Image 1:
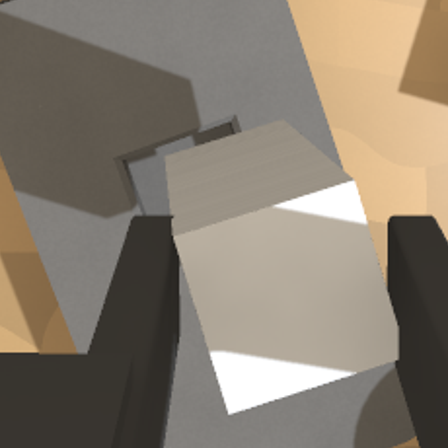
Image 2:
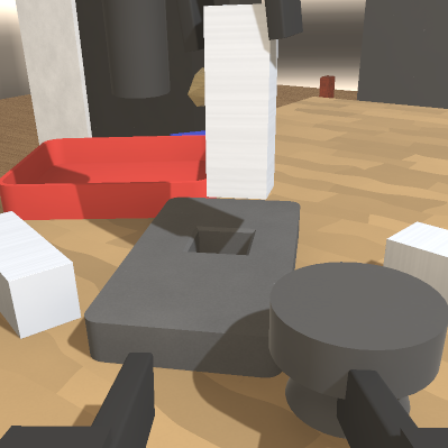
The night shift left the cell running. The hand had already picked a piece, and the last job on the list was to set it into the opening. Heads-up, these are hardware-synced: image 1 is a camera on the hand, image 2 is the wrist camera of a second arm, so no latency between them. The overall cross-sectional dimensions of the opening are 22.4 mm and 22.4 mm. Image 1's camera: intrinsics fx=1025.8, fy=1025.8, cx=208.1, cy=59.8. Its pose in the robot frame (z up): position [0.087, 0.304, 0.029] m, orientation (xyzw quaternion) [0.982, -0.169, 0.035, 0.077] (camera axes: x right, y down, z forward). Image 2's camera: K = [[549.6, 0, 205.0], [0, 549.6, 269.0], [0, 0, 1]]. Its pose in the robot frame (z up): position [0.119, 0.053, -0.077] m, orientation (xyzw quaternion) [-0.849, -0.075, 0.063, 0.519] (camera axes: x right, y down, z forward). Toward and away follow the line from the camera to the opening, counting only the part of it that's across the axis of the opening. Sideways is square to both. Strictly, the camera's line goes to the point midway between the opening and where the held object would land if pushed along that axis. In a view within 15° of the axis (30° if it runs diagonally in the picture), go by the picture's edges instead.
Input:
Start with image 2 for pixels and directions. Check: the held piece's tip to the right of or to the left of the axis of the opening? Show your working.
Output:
Tip at [241, 191], opening at [220, 239]
Gap along the axis ≈ 19.4 mm
Pushed straight in, it lands at [241, 238]
Its miss has a component of 20.7 px to the right
Scale that way ≈ 2.55 px/mm
Offset = 20.7 / 2.55 = 8.1 mm
Answer: right

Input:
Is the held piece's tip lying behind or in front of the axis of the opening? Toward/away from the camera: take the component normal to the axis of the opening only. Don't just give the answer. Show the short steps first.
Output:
Image 2: tip at [241, 191], opening at [220, 239]
Image 1: tip at [241, 196], opening at [195, 195]
Let g be the gap along the axis, d the offset away from image 2's camera, and s the offset to the right in image 2
s ≈ 8.1 mm
In image 2 it looks 18.2 mm out along the axis: 0.91 g + 0.4 d - 0.01 s = 18.2
In image 1 it looks 2.6 mm out along the axis: 0.28 g - 0.94 d - 0.19 s = 2.6
Solving: g = 19.5 mm, d = 1.4 mm
Answer: behind

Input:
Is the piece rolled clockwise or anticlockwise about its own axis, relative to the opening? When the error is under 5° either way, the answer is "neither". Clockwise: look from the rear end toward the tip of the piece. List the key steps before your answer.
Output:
Across its tip, its midline runs from [213, 189] to [270, 192]
Matched to the opening, that would run from [213, 190] to [270, 191]
So it's rolled about 2° clockwise
Answer: neither

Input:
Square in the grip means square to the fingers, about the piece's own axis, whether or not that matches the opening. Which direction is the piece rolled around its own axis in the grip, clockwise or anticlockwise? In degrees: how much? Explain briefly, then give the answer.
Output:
Across its tip, its midline runs from [213, 189] to [270, 192]
Square in the fingers, that would run from [216, 188] to [267, 194]
So it's rolled about 17° anticlockwise
Answer: 17° anticlockwise

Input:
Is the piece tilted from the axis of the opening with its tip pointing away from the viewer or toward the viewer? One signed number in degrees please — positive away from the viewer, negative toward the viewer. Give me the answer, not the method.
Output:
-5

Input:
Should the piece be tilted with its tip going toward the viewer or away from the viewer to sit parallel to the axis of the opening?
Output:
away

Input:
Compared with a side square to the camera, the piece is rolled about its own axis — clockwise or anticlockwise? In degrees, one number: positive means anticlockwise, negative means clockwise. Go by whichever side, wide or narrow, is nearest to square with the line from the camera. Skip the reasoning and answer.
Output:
-10

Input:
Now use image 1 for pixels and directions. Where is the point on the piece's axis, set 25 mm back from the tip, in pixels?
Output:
[256, 226]

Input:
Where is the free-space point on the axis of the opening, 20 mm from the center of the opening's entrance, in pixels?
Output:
[205, 225]

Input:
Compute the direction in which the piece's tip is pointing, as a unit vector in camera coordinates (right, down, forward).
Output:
[-0.06, -0.05, 1.00]

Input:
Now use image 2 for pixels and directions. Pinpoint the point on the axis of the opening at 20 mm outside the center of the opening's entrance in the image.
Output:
[219, 191]

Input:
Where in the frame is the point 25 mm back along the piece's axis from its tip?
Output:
[241, 122]

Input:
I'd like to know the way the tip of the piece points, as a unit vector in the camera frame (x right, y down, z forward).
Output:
[0.02, 0.93, 0.37]

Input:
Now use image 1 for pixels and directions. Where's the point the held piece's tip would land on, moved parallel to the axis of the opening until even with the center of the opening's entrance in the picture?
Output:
[229, 169]

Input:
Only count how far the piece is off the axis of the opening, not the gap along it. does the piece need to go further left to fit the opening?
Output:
yes

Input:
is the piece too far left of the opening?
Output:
no
